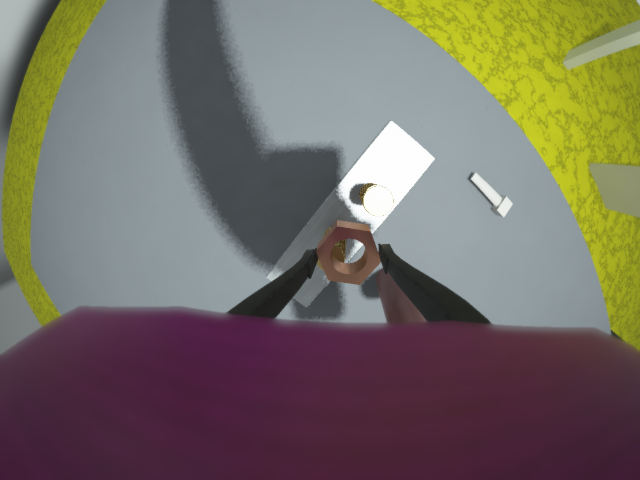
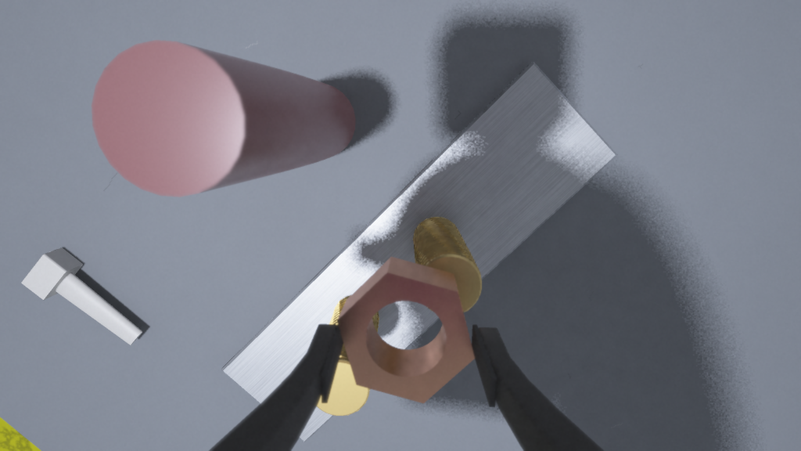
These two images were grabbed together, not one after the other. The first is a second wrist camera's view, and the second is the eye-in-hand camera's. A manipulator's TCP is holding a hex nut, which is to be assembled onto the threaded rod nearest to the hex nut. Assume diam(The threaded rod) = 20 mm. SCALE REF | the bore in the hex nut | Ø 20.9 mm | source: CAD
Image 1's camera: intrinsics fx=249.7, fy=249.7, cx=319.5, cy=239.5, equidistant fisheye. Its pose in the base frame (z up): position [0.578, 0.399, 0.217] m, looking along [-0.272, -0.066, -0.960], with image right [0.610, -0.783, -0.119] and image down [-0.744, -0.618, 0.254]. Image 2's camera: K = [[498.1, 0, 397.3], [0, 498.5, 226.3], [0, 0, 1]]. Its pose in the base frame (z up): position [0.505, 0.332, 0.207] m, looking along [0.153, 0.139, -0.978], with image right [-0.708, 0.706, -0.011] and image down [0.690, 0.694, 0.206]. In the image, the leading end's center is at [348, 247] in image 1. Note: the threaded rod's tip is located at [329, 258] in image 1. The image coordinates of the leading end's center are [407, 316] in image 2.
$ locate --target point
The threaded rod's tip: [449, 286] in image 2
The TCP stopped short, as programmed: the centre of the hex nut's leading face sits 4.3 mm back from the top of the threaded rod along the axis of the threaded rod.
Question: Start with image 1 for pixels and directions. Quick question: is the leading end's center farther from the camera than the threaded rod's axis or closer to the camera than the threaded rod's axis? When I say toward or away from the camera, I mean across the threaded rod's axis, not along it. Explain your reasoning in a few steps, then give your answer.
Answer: Image 1: leading end at [348, 247], threaded rod at [329, 258]
Image 2: leading end at [407, 316], threaded rod at [449, 286]
Let g be the gap along the axis, d the offset away from image 1's camera, and s the offset to the right in image 1
s ≈ 10.3 mm
In image 1 it looks -9.4 mm out along the axis: 0.34 g + 0.94 d - 0.09 s = -9.4
In image 2 it looks 5.1 mm out along the axis: 0.33 g - 0.81 d - 0.48 s = 5.1
Solving: g = 4.4 mm, d = -10.6 mm
=> Closer
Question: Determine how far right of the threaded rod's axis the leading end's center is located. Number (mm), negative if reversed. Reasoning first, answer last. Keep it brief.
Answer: Leading end at [348, 247], threaded rod at [329, 258]
Gap along the axis ≈ 4.3 mm
Pushed straight on, it lands at [348, 245]
Its miss has a component of 16.1 px right
Scale that way ≈ 1.57 px/mm
Offset = 16.1 / 1.57 = 10.3 mm
=> 10.3
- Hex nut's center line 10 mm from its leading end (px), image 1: [348, 252]
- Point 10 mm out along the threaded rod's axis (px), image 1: [328, 264]
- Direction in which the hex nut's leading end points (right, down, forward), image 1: [0.08, -0.27, 0.96]
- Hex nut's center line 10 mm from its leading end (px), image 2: [406, 329]
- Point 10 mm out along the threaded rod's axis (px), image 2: [453, 297]
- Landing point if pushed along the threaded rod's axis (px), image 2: [407, 310]
